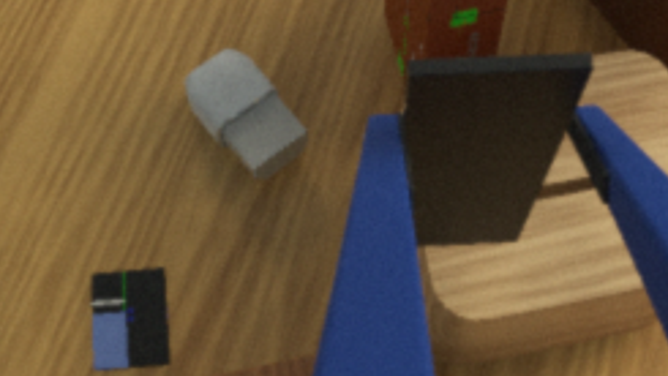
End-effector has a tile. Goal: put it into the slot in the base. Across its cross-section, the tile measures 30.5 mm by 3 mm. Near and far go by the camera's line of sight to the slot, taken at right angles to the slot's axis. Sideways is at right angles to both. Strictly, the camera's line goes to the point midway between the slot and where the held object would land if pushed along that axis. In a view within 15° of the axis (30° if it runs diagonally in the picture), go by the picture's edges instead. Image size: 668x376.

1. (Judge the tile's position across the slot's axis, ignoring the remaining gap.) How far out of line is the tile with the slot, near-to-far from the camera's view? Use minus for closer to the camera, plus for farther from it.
-27.8 mm
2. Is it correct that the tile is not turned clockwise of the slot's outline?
No
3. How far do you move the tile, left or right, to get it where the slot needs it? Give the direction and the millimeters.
21.9 mm right
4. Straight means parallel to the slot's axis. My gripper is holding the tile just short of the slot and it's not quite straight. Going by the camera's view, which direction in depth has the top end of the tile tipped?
Toward the camera
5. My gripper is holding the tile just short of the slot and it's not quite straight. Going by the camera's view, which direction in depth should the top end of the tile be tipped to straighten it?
Away from the camera
